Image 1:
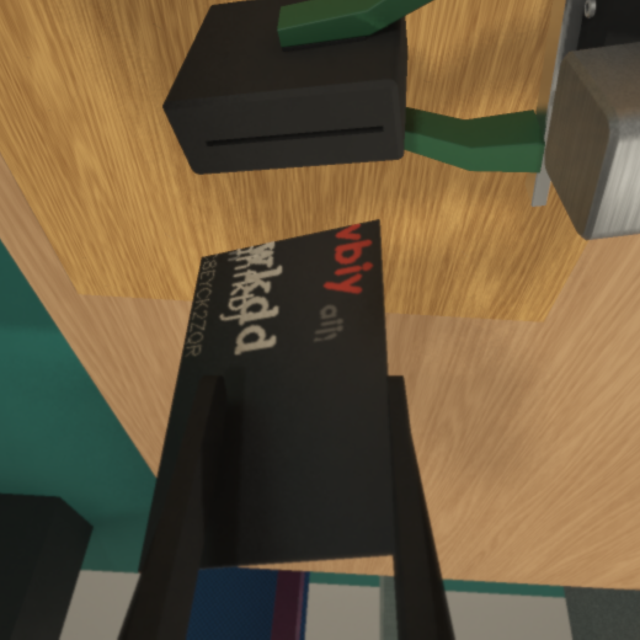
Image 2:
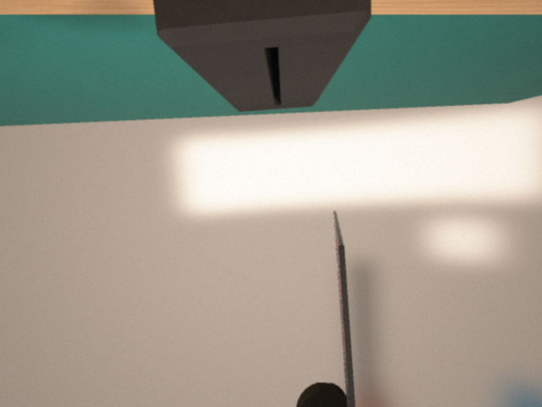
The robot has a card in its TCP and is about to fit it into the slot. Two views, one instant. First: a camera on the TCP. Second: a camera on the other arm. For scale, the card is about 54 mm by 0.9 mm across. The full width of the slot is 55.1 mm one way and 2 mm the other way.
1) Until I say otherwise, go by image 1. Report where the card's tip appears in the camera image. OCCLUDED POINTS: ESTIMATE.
(287, 239)
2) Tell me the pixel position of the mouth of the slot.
(292, 136)
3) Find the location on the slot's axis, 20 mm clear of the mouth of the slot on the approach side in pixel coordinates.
(281, 180)
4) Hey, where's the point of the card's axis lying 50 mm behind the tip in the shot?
(274, 397)
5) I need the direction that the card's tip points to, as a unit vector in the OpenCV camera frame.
[0.00, -0.80, 0.60]
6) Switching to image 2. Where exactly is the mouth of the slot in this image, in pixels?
(275, 87)
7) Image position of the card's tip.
(336, 222)
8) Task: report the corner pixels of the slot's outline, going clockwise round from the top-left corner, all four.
(264, 48), (278, 47), (281, 105), (274, 105)
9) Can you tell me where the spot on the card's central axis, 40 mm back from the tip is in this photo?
(348, 388)
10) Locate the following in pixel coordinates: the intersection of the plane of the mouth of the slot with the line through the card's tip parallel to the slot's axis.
(331, 82)
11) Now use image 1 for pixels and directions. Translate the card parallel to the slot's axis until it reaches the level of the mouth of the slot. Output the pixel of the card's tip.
(302, 168)
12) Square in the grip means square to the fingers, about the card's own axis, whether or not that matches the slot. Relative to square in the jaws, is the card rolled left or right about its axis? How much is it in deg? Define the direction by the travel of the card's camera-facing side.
left, 17°
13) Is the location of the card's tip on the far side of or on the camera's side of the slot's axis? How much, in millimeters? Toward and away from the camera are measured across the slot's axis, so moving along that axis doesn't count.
far side, 11 mm
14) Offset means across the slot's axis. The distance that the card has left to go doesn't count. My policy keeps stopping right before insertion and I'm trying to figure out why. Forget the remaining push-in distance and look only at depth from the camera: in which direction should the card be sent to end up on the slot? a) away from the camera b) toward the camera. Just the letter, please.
b
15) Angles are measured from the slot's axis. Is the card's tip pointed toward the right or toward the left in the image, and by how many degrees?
Toward the left, 5°
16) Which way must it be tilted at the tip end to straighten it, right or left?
right
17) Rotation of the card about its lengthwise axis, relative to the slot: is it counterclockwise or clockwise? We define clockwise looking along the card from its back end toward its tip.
counterclockwise
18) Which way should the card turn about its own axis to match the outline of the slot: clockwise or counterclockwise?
clockwise
